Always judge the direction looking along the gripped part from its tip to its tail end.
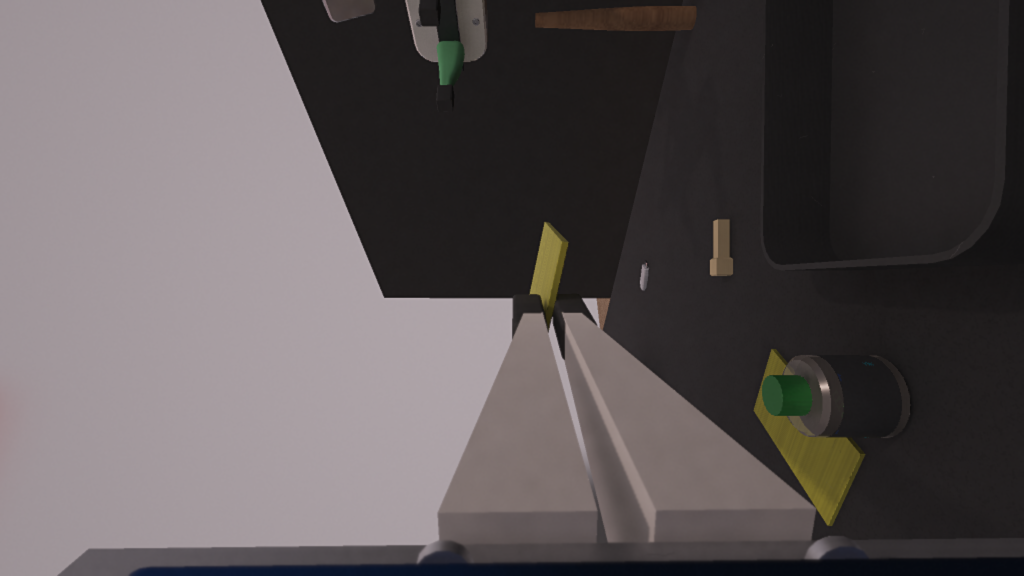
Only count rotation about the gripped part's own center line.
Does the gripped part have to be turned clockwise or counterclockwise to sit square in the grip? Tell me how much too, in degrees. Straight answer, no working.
12° clockwise

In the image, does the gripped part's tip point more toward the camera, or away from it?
away

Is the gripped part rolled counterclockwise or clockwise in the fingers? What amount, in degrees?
12° counterclockwise
